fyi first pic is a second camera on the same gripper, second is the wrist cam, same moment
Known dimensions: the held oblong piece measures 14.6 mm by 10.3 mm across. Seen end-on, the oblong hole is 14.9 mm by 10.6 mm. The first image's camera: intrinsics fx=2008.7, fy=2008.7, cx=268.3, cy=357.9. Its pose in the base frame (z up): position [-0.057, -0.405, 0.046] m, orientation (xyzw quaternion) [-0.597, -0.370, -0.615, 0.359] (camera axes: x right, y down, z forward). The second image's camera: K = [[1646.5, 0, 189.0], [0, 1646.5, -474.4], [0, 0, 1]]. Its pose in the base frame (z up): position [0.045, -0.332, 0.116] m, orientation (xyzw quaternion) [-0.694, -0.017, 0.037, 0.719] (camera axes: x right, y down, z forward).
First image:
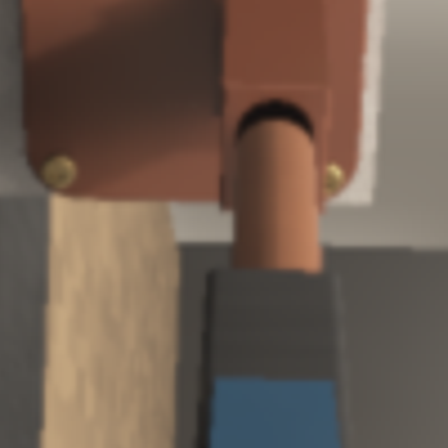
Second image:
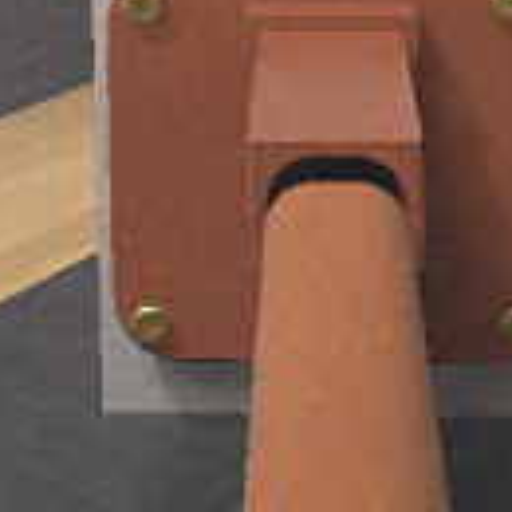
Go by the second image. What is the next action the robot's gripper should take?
It's lined up and straight, so guide it straight in.
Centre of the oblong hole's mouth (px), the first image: x=274, y=151
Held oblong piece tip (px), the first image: x=273, y=173
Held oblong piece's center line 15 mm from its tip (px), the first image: x=274, y=220
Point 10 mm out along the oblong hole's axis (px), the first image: x=274, y=180
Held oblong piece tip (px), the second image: x=336, y=234
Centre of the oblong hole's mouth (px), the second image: x=336, y=206
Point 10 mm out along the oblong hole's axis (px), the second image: x=337, y=244
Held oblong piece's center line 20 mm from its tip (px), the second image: x=339, y=322
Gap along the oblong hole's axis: 7 mm
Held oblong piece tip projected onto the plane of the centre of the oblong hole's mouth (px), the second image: x=336, y=206
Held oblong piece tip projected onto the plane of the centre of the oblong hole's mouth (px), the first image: x=273, y=151
